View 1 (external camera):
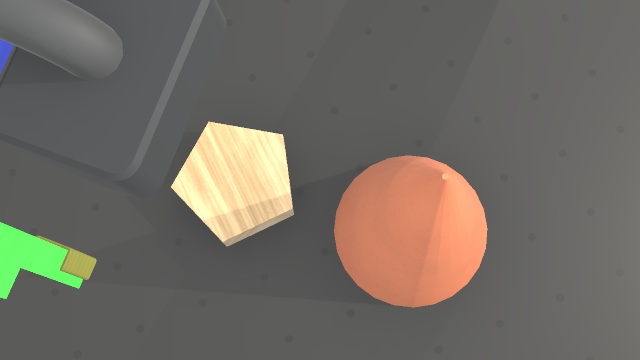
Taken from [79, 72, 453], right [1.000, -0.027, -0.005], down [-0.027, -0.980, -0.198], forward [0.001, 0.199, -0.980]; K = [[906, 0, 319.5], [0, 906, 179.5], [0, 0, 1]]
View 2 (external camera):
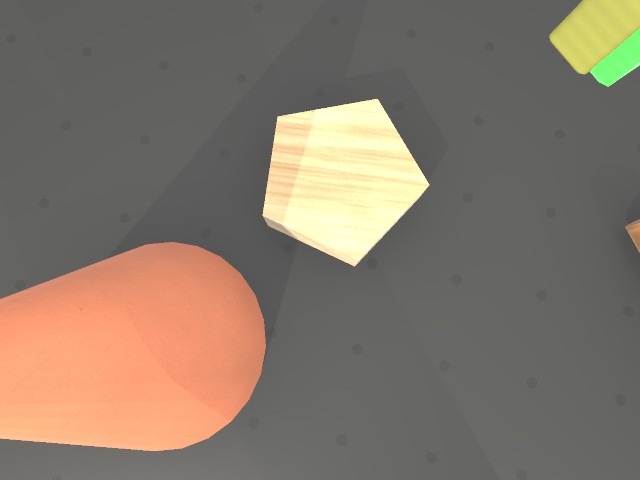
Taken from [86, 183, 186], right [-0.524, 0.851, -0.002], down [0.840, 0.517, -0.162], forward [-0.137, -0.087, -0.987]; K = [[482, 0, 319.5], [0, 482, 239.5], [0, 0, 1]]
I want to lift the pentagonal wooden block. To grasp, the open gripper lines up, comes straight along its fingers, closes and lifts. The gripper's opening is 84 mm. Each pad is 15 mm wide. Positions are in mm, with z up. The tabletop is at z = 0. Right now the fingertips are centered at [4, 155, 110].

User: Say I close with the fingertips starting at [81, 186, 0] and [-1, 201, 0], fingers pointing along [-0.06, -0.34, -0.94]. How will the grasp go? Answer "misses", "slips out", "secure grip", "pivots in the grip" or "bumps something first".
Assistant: bumps something first
